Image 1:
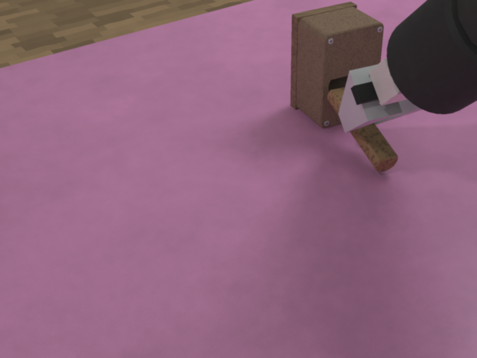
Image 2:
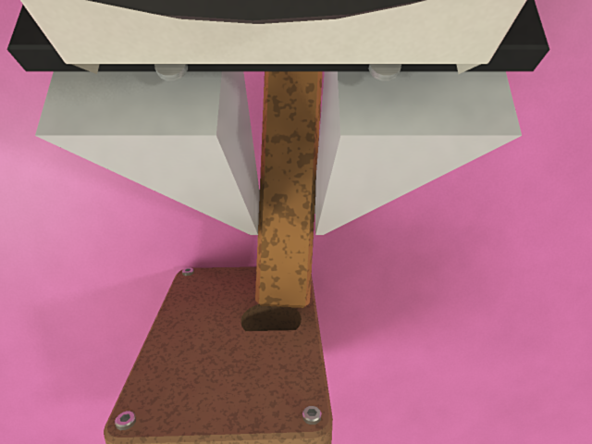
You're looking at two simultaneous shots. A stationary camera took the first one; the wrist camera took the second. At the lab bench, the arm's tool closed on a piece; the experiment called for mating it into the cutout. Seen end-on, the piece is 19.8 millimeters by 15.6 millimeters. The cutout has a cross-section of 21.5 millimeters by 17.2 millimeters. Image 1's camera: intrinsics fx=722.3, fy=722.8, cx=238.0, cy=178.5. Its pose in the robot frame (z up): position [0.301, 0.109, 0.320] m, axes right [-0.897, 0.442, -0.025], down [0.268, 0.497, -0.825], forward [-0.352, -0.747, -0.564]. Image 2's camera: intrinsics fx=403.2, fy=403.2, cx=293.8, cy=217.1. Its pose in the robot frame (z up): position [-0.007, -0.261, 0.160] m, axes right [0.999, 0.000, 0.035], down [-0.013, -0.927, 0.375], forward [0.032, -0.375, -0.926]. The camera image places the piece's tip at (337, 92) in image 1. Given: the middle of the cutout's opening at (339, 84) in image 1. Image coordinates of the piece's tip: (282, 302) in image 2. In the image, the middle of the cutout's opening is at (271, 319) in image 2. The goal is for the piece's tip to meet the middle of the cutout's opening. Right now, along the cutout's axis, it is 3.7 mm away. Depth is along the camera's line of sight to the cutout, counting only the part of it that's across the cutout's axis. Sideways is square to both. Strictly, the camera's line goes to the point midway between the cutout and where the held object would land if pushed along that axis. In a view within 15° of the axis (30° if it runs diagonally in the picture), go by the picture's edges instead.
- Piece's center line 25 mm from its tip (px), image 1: (351, 112)
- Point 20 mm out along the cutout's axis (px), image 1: (352, 94)
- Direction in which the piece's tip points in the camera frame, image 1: [-0.38, -0.72, 0.58]
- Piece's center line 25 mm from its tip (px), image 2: (285, 234)
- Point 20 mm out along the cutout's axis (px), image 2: (269, 269)
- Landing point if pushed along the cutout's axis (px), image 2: (282, 311)
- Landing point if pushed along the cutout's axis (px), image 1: (334, 90)
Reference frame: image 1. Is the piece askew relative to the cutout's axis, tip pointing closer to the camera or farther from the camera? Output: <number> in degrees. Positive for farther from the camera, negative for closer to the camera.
-8
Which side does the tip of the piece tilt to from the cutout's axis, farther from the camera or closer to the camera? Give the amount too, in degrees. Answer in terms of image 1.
8° closer
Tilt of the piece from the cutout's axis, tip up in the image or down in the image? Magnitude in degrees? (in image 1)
14° up
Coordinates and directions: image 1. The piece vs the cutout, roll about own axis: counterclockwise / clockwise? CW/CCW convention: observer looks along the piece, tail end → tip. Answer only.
Clockwise
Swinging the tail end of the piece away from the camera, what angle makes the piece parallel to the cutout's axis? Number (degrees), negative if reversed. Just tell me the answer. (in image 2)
-16
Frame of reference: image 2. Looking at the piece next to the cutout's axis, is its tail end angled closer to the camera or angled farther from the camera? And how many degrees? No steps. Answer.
16° farther
